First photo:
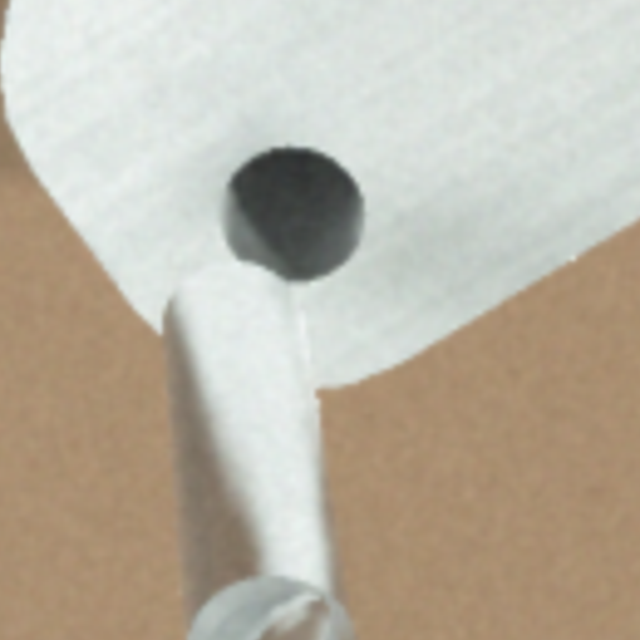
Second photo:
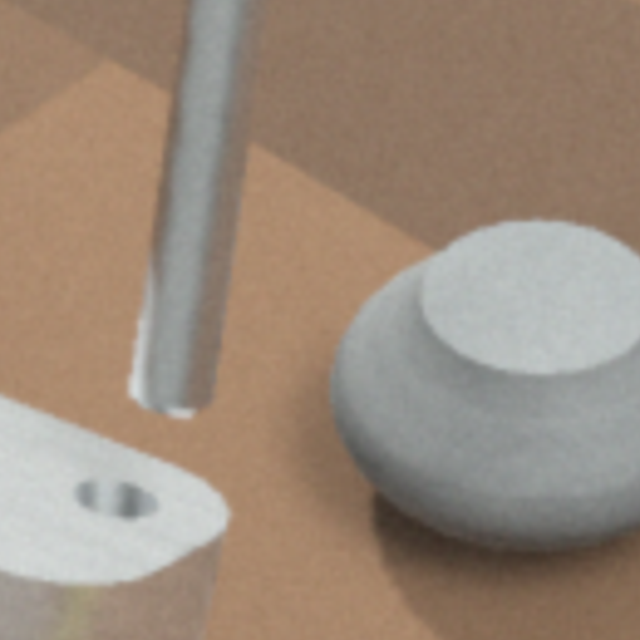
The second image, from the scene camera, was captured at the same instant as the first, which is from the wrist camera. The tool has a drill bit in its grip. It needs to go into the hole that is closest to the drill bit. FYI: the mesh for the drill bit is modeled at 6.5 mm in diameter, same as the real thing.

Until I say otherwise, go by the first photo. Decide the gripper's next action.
Swing the drill bit's back end 5° to the left, pivoting on its leading end. Shift the drill bit 2.3 mm to the right and 2.1 mm toward the viewer. Then push it straight in.
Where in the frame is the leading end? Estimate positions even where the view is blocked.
[232, 323]
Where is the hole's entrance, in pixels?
[292, 215]
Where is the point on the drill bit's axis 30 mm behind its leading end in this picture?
[266, 608]
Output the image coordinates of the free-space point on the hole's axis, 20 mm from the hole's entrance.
[278, 375]
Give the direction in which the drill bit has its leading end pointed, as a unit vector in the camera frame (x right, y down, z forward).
[-0.04, -0.37, 0.93]
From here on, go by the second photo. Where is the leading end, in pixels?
[170, 403]
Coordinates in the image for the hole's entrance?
[115, 498]
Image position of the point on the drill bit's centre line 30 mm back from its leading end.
[222, 33]
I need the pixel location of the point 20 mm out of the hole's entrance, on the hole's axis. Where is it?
[158, 265]
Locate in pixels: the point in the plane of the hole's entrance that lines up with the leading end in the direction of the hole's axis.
[149, 511]
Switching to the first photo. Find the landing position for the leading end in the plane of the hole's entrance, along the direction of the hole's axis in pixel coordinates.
[240, 251]
